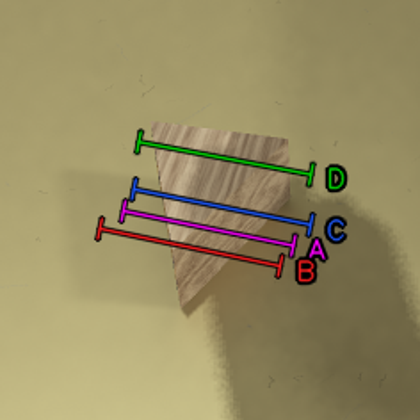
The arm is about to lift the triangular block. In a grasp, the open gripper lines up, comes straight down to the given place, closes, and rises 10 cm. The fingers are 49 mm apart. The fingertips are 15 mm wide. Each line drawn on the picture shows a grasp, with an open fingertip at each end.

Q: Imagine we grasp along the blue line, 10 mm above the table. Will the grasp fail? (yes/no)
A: no
